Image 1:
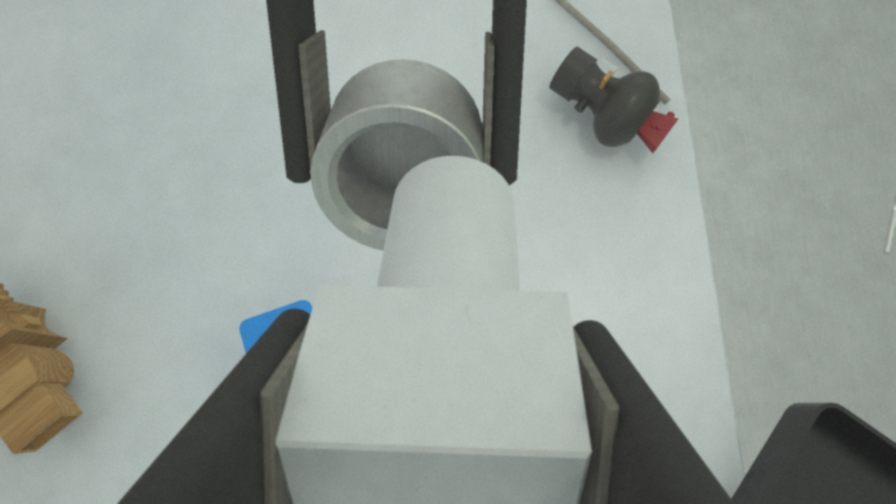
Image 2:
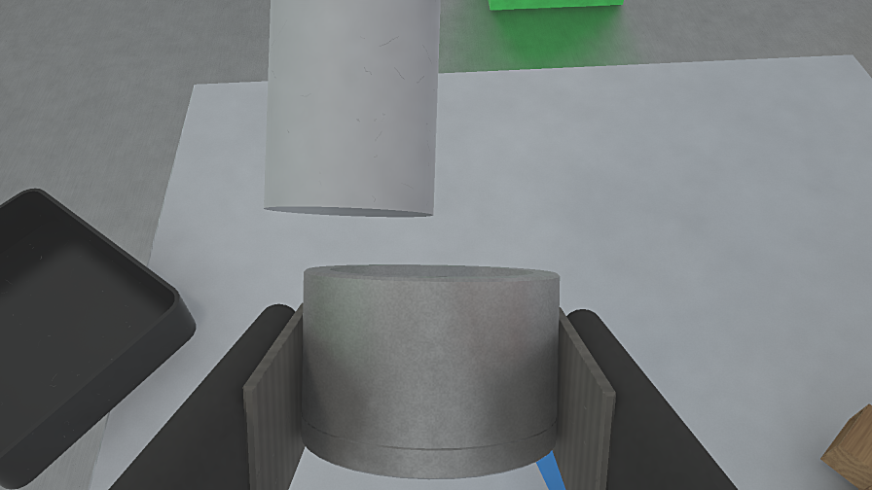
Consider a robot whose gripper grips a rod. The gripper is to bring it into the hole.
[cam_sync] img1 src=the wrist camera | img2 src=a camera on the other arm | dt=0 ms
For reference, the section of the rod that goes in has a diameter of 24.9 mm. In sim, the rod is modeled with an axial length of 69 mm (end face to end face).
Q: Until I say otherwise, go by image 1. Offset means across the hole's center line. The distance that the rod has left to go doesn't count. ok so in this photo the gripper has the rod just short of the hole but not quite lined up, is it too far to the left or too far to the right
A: too far to the right

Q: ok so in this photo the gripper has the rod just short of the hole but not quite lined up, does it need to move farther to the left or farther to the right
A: farther to the left
